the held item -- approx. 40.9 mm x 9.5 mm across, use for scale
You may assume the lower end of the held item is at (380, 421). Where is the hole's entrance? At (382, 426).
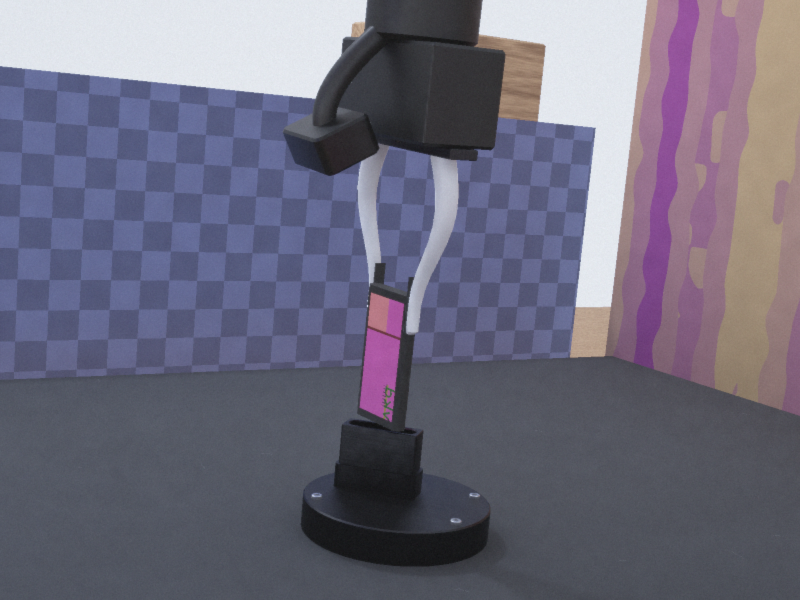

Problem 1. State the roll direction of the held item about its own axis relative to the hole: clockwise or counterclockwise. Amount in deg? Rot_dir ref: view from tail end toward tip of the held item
33° clockwise

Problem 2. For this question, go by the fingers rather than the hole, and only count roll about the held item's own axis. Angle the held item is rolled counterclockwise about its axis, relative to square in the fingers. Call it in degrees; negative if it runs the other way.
11

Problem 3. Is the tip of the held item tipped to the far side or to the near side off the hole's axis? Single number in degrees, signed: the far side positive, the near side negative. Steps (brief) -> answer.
If it were straight, the held item would be seen about 75° from end-on
It's seen about 72° from end-on
Its tail end leans 75 - 72 = 3° to the near side, so its tip points to the far side
So: 3

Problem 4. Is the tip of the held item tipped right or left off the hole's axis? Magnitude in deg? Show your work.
Tip at (380, 421)
50 mm back along its center line: (388, 344)
If it were straight, that would be at (387, 343)
The difference has a component of 1.2 px right
At about 1.61 px/mm, that's 1.2 / 1.61 = 0.7 mm
Its tail end leans asin(0.7 / 50) = 1° that way, so its tip points left
So: 1° left

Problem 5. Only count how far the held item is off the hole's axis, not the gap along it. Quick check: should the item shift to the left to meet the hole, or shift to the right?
It should shift to the right.

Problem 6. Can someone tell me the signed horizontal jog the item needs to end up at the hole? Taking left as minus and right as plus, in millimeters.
+1.9 mm

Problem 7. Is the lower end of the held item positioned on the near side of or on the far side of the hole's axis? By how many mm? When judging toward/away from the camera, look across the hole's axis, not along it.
Can't tell exactly from this view: somewhere between 3.0 mm to the near side and 8.0 mm to the far side. I'd look again from closer, or from another side.

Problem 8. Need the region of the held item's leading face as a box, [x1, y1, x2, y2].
[354, 410, 407, 432]

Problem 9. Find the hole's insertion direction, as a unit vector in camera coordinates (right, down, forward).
[-0.09, 0.99, 0.15]

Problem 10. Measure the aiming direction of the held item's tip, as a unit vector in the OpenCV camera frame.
[-0.10, 0.97, 0.21]

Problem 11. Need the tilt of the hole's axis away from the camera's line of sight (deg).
75

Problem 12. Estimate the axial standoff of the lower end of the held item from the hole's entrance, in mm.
2.9

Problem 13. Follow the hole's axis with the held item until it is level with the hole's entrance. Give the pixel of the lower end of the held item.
(379, 425)

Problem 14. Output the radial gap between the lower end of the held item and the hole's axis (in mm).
2.7
